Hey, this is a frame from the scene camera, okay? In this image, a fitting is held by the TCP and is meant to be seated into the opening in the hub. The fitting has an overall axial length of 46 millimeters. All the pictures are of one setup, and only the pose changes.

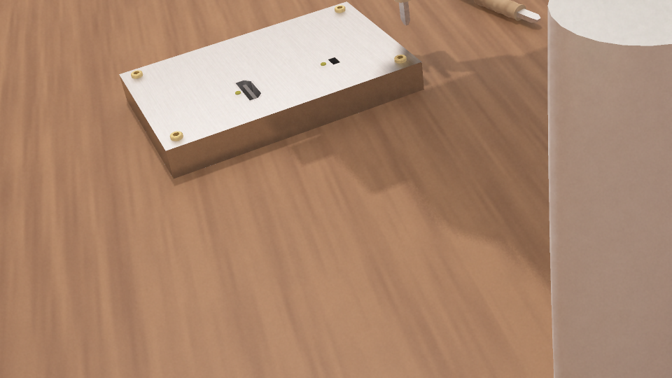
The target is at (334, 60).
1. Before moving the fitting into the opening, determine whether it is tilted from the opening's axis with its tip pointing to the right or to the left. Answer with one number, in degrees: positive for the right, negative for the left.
0.9
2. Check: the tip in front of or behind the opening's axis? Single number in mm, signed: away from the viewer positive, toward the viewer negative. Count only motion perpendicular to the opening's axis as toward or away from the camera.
20.7
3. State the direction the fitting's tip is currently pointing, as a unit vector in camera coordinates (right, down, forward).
[0.14, 0.85, 0.51]

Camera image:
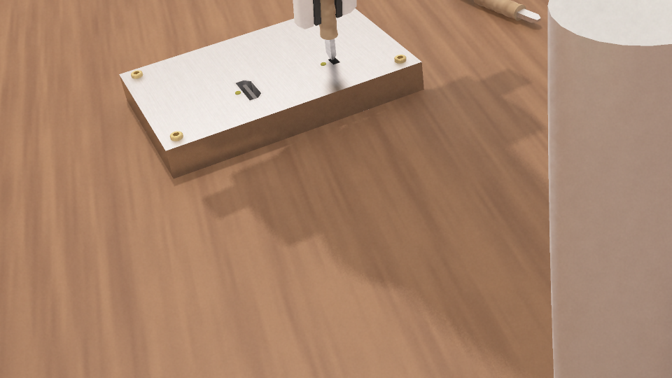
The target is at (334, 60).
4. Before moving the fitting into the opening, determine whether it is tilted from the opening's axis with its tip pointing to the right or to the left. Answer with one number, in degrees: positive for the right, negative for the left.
-1.6
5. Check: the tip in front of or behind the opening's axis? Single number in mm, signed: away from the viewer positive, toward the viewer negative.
1.6
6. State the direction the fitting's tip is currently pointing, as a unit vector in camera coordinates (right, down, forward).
[0.09, 0.75, 0.66]

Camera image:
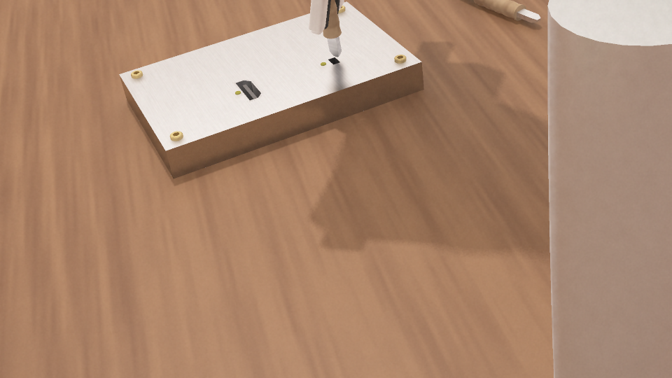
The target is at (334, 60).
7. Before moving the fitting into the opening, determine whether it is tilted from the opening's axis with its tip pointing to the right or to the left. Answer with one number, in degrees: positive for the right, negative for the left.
2.3
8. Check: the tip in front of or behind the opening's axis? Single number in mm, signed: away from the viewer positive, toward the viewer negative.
0.9
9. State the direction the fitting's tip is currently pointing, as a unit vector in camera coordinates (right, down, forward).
[0.15, 0.70, 0.70]

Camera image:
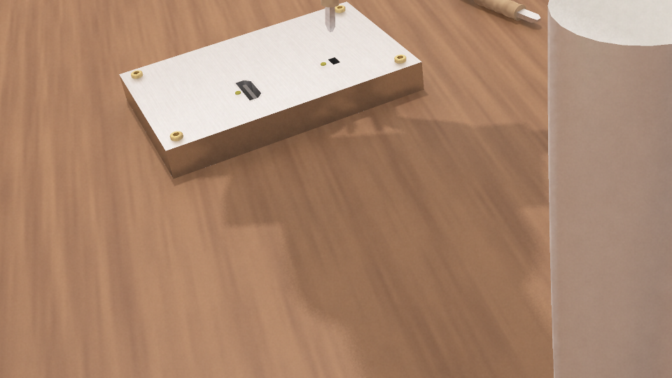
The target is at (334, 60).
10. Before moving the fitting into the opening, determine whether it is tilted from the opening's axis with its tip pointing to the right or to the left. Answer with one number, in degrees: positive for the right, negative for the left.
-7.2
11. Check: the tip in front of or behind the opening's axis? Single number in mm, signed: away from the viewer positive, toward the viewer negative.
-1.6
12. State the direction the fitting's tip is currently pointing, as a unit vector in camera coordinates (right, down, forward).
[0.00, 0.85, 0.52]

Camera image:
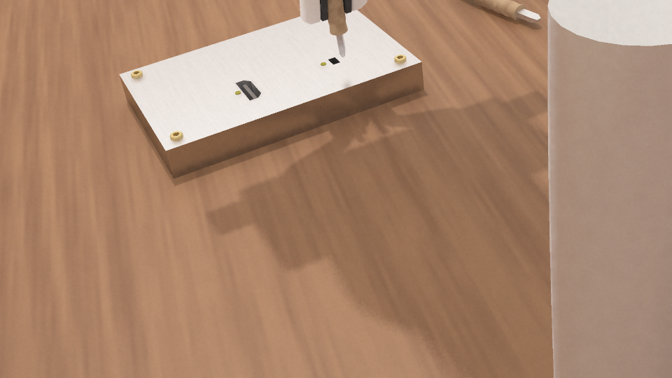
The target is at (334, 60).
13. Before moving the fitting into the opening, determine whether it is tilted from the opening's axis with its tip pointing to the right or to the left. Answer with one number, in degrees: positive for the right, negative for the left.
2.3
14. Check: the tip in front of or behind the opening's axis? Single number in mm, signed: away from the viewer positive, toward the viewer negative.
-7.5
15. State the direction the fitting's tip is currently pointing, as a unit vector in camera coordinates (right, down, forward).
[0.16, 0.78, 0.60]

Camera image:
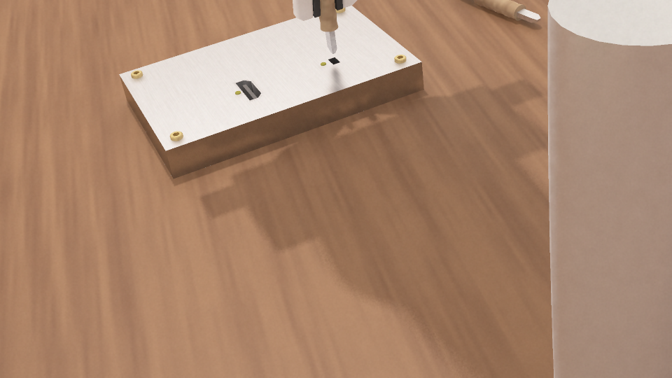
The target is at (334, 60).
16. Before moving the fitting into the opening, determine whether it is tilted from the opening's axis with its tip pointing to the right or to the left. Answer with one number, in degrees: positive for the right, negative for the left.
0.0
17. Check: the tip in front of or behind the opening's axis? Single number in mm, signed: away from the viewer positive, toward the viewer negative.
0.0
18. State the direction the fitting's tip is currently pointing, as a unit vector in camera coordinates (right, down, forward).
[0.12, 0.80, 0.59]

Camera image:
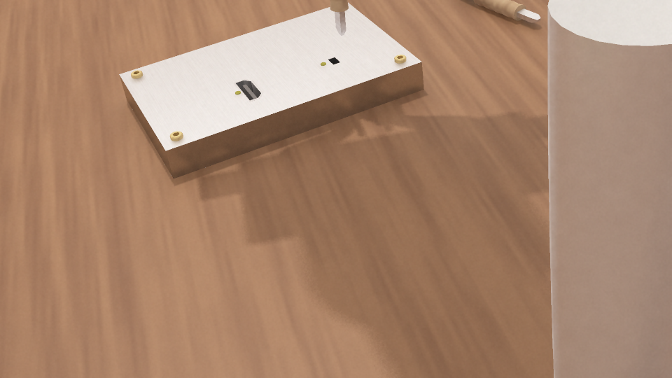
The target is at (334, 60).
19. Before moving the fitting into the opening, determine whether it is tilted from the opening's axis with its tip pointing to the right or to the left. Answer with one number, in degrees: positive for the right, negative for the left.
-3.1
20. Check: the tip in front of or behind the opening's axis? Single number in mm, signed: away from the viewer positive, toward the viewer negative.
-3.2
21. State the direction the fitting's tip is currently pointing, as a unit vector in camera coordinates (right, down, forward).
[0.07, 0.82, 0.57]

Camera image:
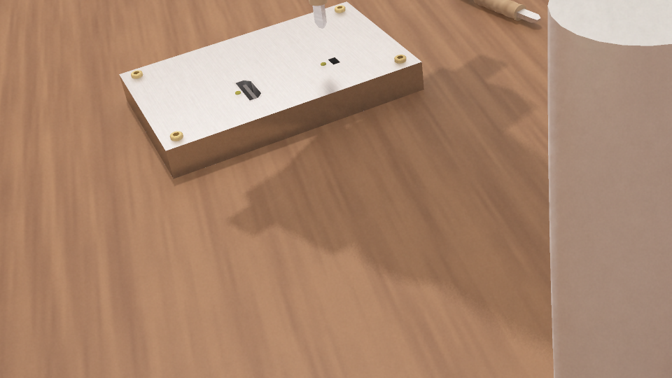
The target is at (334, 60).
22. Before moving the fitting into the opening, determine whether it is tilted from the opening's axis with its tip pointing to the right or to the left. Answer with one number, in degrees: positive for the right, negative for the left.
-1.0
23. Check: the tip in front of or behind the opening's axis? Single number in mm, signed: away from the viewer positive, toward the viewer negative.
4.8
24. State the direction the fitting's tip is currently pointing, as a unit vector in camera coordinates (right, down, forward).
[0.11, 0.81, 0.58]
